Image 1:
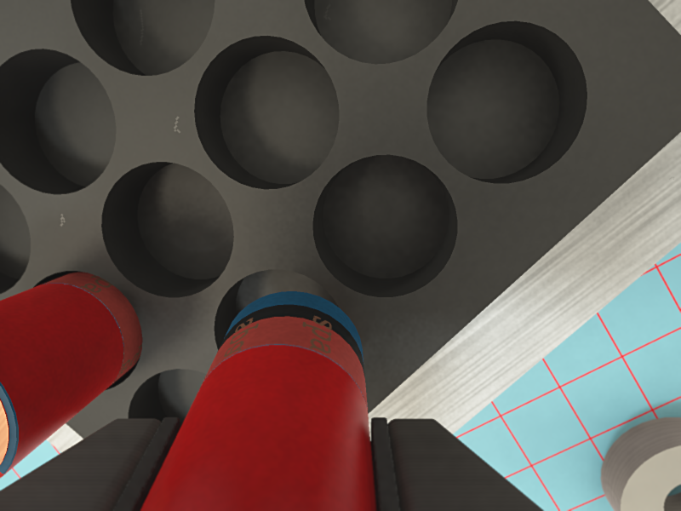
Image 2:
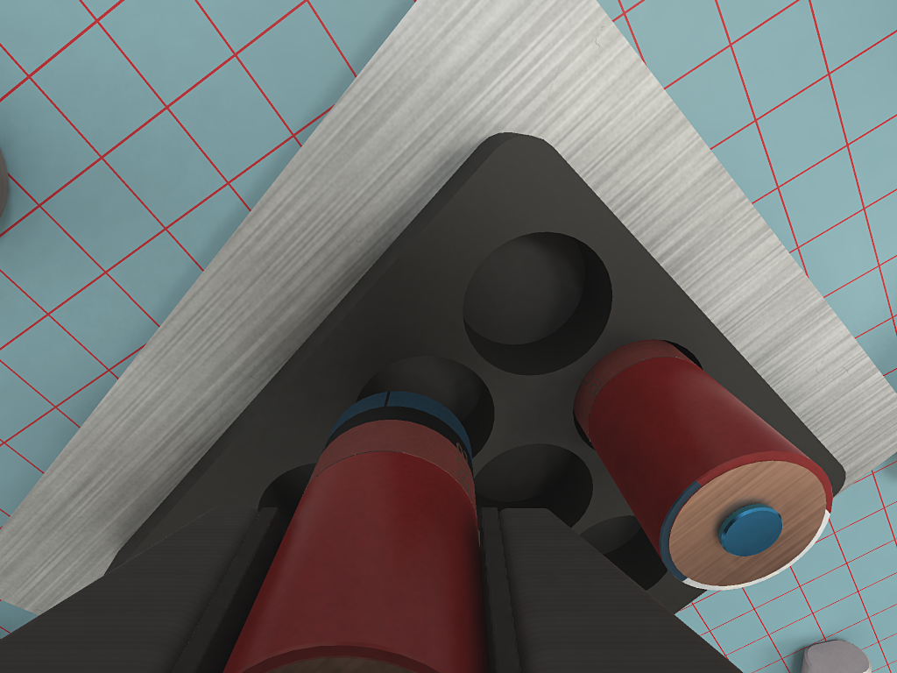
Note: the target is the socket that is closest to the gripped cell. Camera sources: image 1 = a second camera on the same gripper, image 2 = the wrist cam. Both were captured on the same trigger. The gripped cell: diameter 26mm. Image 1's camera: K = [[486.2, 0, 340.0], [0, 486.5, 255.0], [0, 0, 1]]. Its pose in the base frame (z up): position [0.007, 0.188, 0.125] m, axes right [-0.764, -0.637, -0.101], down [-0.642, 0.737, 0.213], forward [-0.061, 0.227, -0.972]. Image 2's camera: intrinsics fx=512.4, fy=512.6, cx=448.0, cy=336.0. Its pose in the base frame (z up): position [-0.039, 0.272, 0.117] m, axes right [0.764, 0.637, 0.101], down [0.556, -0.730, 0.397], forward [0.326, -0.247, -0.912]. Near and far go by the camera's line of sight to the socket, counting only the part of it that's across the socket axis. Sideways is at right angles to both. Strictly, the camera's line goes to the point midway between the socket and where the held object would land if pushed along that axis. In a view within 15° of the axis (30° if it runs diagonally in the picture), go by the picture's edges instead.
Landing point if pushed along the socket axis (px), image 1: (303, 333)
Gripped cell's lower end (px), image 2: (399, 456)
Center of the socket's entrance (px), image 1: (279, 334)
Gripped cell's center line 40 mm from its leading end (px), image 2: (365, 656)
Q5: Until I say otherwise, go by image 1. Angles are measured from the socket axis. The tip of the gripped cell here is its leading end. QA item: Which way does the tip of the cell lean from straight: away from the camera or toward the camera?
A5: The tip leans 2° toward the camera.
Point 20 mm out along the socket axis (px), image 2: (431, 485)
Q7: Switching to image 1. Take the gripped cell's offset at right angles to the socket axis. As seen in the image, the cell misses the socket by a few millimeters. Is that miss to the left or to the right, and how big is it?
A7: To the right, 4.4 mm
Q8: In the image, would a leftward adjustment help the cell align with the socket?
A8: Yes
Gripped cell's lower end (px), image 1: (293, 354)
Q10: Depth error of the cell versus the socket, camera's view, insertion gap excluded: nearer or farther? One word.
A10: nearer
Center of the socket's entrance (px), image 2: (424, 419)
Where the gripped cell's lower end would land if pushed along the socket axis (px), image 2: (398, 423)
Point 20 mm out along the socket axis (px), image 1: (253, 377)
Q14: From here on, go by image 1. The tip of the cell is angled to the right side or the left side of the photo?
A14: It is angled to the left side.
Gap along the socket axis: 10.8 mm
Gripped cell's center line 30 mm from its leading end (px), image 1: (272, 470)
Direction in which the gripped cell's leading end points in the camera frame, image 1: [0.00, -0.31, 0.95]
